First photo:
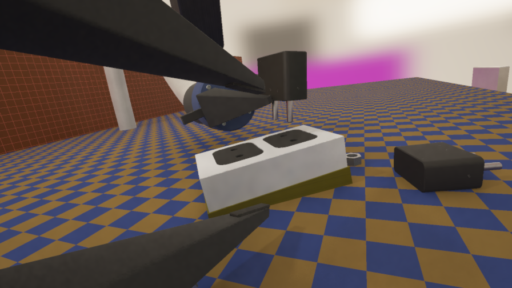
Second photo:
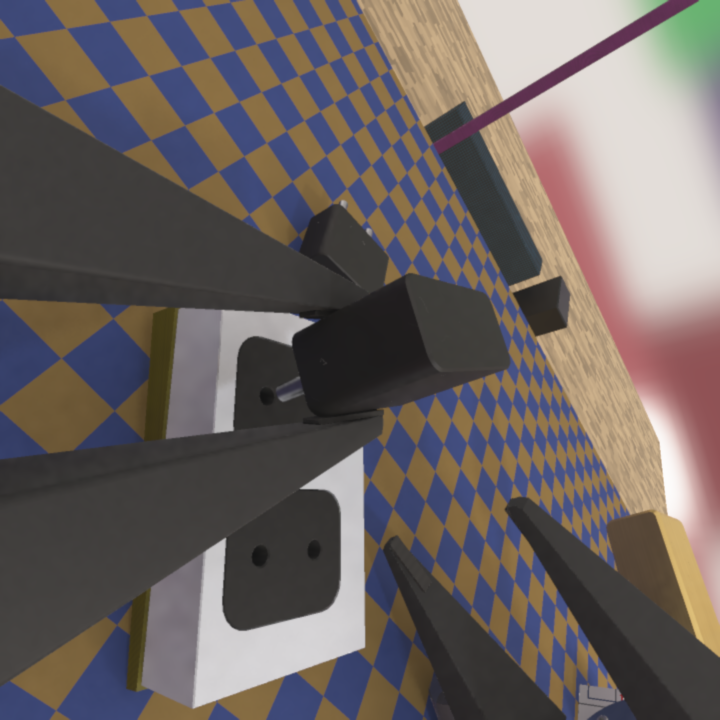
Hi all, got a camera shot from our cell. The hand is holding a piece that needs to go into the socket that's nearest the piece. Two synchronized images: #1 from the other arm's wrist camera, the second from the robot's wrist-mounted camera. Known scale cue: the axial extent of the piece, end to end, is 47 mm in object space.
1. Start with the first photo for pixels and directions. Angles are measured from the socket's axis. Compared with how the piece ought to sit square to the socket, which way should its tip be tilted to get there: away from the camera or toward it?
Away from the camera
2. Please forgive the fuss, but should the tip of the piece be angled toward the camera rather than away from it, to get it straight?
No
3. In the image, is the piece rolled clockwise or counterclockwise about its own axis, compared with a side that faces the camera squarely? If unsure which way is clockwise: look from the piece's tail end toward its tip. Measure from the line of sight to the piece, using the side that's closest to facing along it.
Counterclockwise
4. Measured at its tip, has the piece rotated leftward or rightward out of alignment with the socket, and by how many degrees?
Leftward, 8°
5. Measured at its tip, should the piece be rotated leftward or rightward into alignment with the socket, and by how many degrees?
Rightward, 8°
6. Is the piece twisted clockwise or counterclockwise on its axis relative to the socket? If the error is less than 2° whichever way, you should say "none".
Counterclockwise
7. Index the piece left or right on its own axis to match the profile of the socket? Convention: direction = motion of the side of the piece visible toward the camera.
Left
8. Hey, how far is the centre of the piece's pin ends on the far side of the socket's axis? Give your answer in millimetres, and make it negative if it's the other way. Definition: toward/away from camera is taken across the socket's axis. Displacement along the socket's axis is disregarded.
+6
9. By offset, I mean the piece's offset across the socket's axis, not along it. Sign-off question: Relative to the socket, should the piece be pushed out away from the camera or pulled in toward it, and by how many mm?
In toward the camera, 6 mm
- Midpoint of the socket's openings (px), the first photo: x=288, y=137
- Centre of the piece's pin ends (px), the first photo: x=282, y=120
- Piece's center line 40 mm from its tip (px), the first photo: x=280, y=65
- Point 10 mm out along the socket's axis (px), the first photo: x=286, y=124
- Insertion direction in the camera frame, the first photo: [0.20, 0.94, 0.27]
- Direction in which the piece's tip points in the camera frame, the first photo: [0.05, 0.97, 0.23]
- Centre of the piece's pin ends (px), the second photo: x=308, y=391
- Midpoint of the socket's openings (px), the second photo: x=293, y=401
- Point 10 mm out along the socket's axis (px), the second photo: x=318, y=396
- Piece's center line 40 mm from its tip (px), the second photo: x=437, y=337
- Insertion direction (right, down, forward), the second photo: [-0.77, 0.18, 0.62]
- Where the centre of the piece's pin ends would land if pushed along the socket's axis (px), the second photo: x=277, y=397
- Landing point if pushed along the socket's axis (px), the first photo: x=285, y=136
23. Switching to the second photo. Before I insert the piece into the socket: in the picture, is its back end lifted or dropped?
Lifted
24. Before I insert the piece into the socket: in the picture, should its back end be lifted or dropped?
Dropped
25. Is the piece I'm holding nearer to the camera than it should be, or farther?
It's nearer than it should be.
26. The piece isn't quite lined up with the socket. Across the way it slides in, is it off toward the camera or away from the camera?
toward
